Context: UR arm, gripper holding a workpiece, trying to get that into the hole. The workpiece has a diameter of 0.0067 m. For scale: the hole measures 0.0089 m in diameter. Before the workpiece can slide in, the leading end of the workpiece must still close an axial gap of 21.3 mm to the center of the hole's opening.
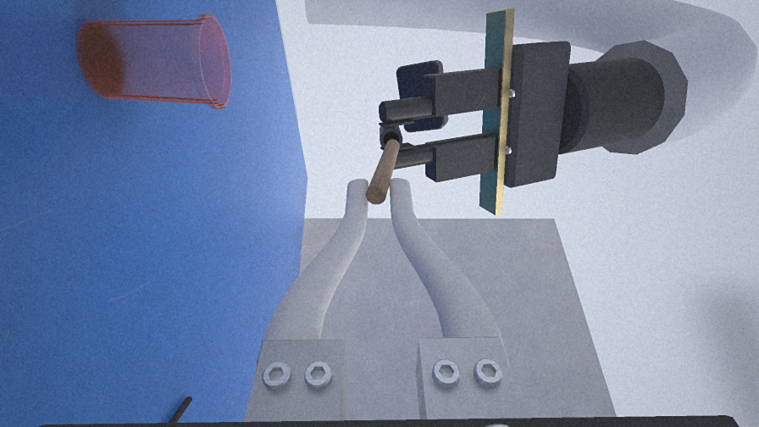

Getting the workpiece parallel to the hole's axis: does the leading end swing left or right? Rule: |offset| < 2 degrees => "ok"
left

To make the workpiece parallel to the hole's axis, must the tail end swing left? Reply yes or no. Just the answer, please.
no

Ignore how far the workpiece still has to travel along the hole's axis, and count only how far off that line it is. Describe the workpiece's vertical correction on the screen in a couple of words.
Move it down

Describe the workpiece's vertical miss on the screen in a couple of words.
Too far up
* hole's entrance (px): (391, 139)
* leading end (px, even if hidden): (392, 145)
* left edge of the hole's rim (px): (383, 139)
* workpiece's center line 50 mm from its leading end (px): (382, 176)
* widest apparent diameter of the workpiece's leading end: 11 px
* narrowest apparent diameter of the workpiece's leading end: 11 px
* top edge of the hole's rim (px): (391, 131)
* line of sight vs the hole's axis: 12 degrees
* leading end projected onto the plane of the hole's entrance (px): (391, 137)
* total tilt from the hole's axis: 7 degrees
